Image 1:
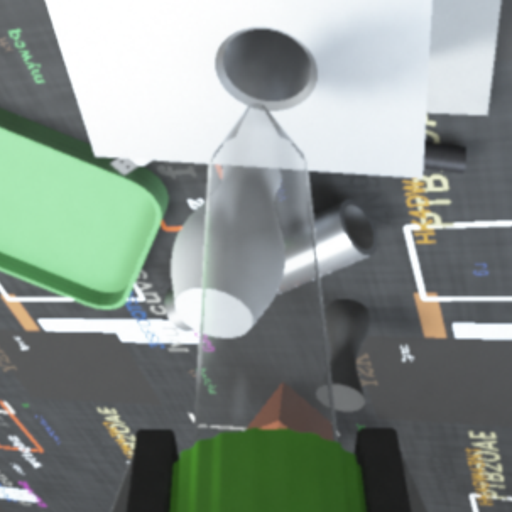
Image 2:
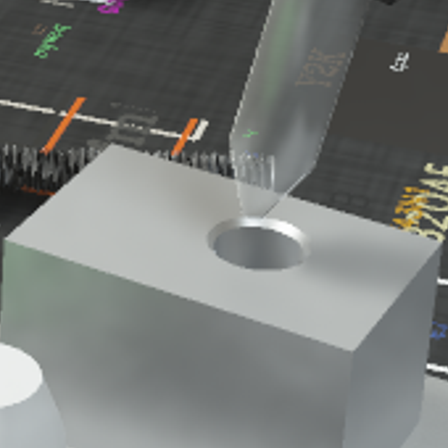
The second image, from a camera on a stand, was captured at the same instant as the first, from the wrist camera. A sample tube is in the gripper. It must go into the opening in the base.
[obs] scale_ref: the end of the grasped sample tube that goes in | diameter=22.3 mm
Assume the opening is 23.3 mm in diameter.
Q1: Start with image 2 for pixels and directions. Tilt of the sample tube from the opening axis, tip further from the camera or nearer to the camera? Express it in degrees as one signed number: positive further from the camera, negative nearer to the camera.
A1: 6

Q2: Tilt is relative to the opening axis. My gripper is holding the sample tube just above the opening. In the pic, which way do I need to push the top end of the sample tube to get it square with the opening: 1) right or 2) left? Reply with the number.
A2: 2

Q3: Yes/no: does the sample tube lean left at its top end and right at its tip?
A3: no

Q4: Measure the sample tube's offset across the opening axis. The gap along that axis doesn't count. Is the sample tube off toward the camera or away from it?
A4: toward

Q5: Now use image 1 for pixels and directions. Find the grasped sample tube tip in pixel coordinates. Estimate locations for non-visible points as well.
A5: (256, 111)

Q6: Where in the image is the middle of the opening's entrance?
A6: (265, 70)

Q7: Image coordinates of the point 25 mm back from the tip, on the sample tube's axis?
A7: (258, 186)

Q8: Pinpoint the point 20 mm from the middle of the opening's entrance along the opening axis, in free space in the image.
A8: (250, 120)

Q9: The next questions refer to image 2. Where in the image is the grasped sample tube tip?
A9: (252, 213)

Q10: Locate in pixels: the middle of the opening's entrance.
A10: (258, 243)

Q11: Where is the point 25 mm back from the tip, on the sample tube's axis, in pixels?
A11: (277, 135)

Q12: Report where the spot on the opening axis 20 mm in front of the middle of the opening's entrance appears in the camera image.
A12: (265, 175)

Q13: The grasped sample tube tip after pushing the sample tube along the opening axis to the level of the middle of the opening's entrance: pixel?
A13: (248, 250)

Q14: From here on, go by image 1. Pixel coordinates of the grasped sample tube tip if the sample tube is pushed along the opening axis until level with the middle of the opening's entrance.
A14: (264, 85)
